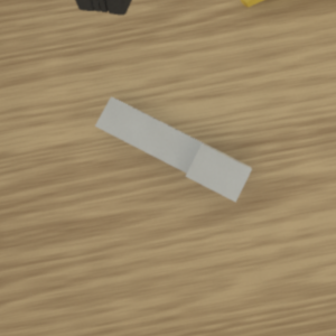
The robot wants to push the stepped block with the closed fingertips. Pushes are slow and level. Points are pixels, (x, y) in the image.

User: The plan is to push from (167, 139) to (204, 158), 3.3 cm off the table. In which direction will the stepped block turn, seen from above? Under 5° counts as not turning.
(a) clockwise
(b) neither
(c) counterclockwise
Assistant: b
